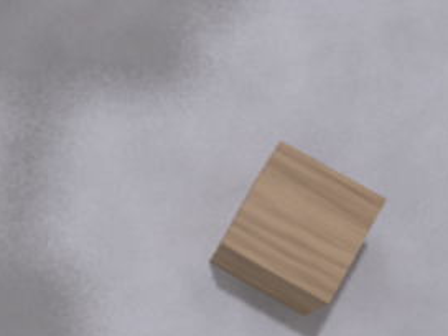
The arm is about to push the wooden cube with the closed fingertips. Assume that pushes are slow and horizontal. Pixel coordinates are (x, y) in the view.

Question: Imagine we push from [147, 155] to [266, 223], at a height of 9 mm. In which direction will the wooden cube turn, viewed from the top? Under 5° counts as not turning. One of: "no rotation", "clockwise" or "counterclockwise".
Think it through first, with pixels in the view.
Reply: In the view, it goes mostly right.
The center of mass is at [293, 232]. Projected to the push's height, it's at [288, 236].
The push's line passes through the center of mass.
Pushing right, through the center of mass, slides it with almost no turn.
Answer: no rotation
